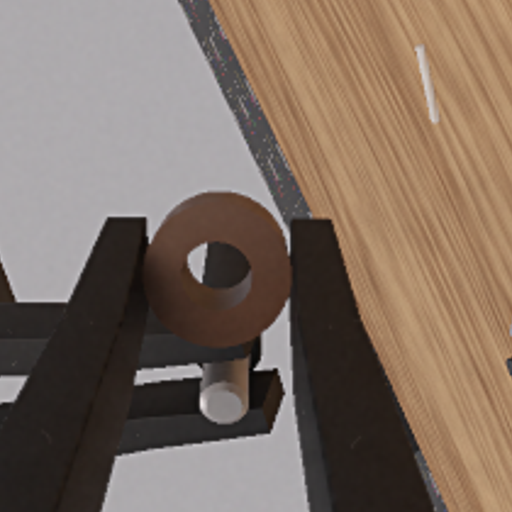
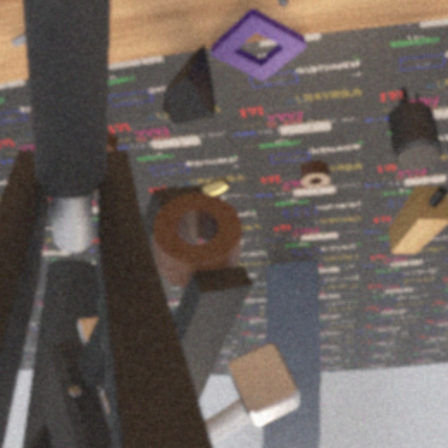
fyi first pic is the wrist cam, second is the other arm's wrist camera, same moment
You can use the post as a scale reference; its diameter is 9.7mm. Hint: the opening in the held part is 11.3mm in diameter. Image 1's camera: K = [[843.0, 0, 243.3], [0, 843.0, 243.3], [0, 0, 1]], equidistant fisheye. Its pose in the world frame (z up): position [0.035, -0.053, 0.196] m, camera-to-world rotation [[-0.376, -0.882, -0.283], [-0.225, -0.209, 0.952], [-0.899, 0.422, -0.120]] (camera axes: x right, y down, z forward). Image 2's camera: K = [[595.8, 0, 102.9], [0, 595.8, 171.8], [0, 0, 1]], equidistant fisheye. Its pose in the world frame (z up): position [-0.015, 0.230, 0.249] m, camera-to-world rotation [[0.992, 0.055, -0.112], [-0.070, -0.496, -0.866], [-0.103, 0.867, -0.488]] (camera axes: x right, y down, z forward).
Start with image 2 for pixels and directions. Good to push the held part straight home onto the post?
Not yet. Tilt the held part's tail end 8.9° left and 3.5° toward the camera, pivoting on its leading end. Move the held part 31.1 mm left and 12.2 mm toward the camera. Then slide it straight on.
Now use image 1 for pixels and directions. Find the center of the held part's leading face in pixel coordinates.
(220, 258)
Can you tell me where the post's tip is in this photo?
(224, 406)
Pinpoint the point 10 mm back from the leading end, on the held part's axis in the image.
(217, 271)
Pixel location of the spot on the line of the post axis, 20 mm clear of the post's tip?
(220, 467)
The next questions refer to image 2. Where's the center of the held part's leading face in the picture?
(197, 226)
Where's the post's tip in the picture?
(73, 240)
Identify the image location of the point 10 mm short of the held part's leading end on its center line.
(198, 248)
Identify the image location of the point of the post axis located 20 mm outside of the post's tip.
(74, 286)
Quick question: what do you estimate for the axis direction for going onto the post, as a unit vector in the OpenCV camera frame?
[0.02, -0.71, -0.70]
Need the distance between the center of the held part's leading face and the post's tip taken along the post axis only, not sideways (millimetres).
4.8
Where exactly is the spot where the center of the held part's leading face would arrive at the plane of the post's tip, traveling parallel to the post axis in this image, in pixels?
(199, 214)
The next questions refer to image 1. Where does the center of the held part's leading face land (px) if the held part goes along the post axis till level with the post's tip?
(221, 247)
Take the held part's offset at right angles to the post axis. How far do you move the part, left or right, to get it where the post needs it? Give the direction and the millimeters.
2.7 mm right
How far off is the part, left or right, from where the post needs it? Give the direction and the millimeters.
2.7 mm left
